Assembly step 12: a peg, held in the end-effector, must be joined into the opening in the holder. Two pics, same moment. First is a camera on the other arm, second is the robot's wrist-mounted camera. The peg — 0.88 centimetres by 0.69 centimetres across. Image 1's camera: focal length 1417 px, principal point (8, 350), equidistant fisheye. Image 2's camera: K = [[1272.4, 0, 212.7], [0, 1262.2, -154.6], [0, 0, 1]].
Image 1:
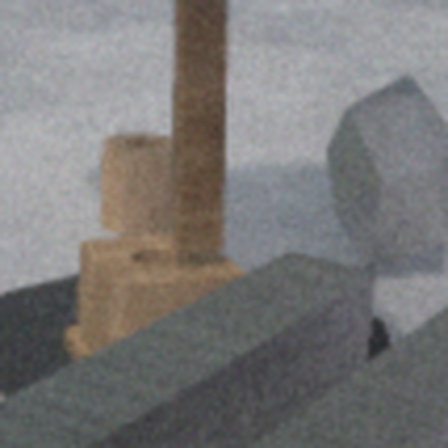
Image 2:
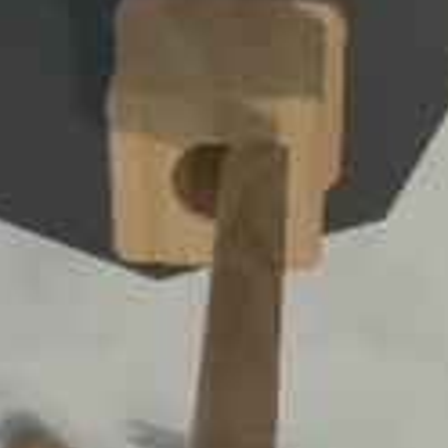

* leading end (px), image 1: (197, 245)
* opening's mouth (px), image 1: (161, 256)
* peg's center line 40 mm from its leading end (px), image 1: (200, 9)
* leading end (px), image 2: (264, 173)
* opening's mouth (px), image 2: (215, 183)
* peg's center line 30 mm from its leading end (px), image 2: (247, 410)
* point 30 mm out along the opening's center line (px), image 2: (182, 399)
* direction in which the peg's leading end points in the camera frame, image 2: [0.08, -0.42, 0.90]
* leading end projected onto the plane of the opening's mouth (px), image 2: (266, 154)
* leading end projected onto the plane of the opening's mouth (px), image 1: (196, 265)
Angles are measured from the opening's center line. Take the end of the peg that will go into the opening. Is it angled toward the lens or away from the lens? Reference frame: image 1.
Away from the lens
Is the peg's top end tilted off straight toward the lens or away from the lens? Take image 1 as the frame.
Toward the lens, 1.8 degrees.
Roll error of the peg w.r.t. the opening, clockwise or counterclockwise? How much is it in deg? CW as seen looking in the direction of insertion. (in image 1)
clockwise, 0.8°
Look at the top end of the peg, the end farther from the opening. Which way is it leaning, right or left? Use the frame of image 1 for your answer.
Left
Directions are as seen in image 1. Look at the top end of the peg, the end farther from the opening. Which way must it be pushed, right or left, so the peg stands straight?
Right
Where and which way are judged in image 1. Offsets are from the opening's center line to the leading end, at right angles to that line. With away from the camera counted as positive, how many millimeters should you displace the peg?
3.5 mm
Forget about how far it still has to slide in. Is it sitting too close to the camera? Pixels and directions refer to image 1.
Yes
